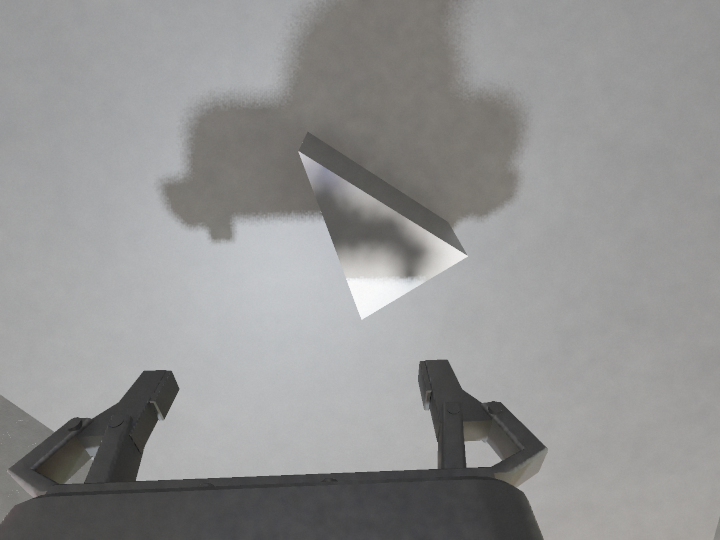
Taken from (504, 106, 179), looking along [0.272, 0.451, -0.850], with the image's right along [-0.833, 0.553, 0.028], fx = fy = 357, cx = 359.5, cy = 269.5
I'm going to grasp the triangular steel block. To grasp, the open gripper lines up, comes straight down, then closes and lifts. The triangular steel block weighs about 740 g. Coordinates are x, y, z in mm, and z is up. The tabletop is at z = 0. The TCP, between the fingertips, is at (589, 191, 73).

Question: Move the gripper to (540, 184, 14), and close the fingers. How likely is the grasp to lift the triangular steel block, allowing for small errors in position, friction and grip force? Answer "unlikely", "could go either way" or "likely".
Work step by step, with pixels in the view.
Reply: Open fingertips: (278, 244) and (477, 238)
Their height above the table: 14 mm
Way in: clear.
The fingers overlap it by 23 mm from their tips.
Width at the pads: 59 mm
Once gripped, the pads press on it about 5° from head-on.
Weight: about 740 g
Center of mass: (376, 231), 15 mm horizontally from the middle of where it's gripped
The pads can hold that.
Answer: likely
